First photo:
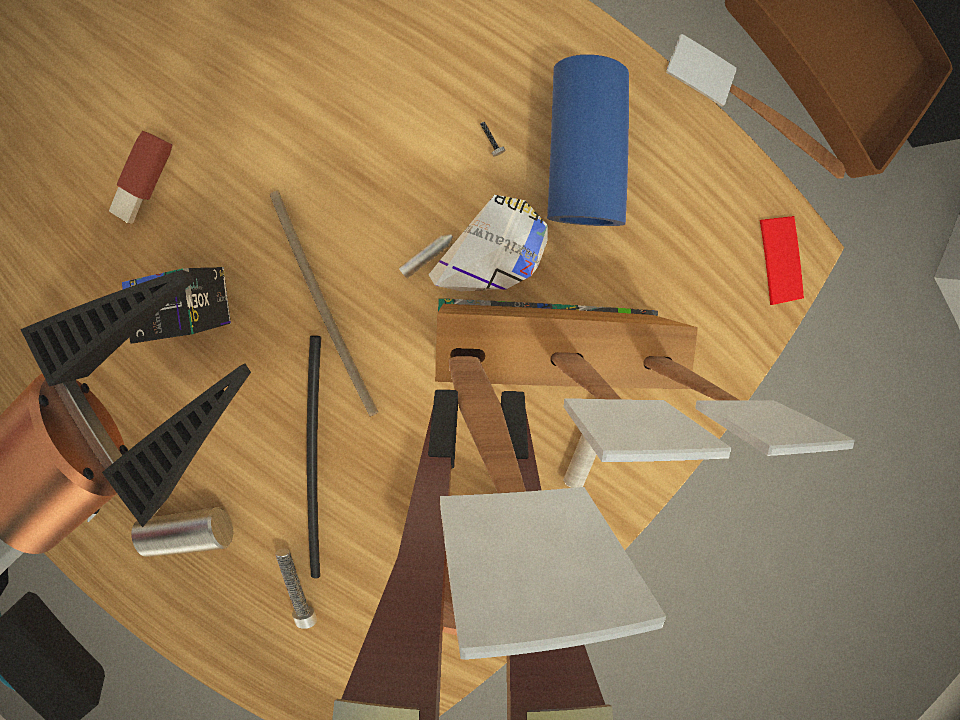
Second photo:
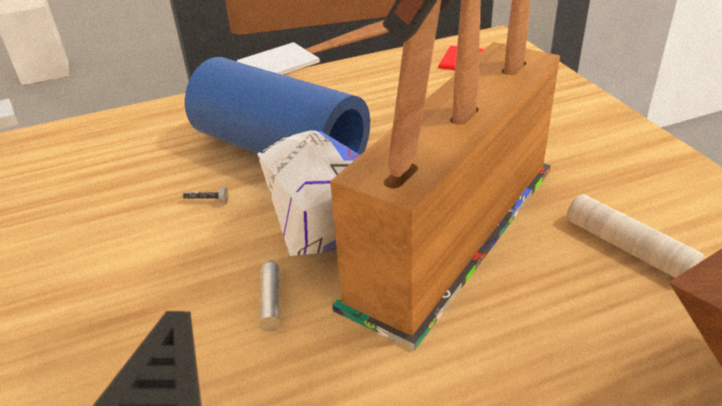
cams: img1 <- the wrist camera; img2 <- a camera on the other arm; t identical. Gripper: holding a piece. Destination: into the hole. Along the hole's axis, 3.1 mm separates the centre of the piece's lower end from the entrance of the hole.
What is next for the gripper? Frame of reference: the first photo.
Tilt the piece's tail end 6 degrees left and 5 degrees up in the image, pivoting on its leading end. Shift the piece 2.0 mm right and 1.0 mm up in the image. Then guide it straight in.
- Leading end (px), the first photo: [462, 359]
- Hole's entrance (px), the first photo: [467, 355]
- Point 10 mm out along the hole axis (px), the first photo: [467, 360]
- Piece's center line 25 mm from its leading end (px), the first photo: [470, 379]
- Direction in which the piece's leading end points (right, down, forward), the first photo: [-0.15, -0.26, 0.95]
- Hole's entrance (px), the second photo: [401, 175]
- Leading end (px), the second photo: [400, 170]
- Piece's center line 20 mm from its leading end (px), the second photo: [409, 108]
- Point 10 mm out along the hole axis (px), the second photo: [400, 146]
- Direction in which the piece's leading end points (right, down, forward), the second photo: [-0.09, 0.81, 0.58]
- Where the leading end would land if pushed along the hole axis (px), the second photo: [400, 179]
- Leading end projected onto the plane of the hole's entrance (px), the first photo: [462, 357]
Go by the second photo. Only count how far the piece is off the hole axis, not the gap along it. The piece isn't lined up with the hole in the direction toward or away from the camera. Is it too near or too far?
Too near
